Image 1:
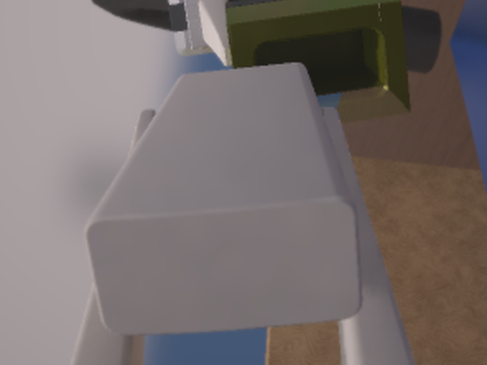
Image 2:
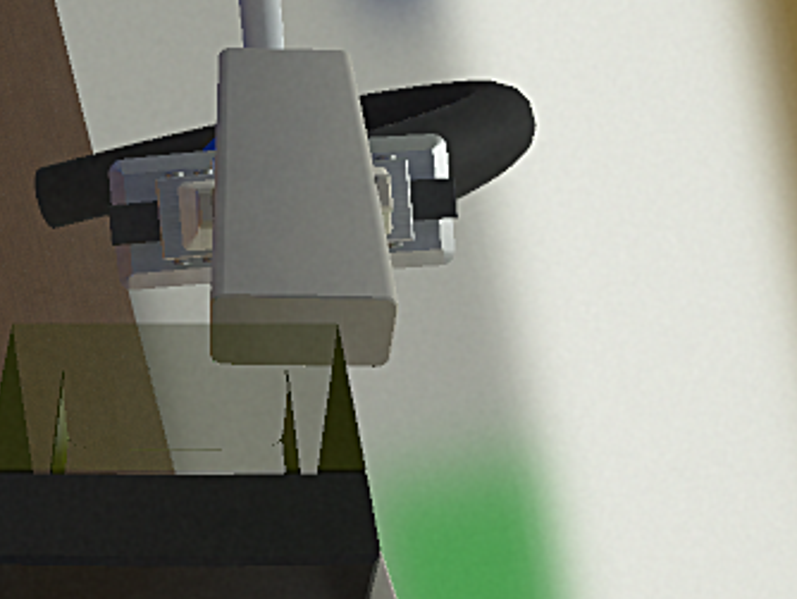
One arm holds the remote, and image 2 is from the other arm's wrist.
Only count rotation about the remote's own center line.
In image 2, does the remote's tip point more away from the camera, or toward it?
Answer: Toward
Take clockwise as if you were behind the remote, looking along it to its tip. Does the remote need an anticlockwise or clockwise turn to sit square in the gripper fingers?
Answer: Clockwise
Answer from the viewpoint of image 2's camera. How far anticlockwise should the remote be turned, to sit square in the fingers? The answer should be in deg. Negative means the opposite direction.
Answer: 6
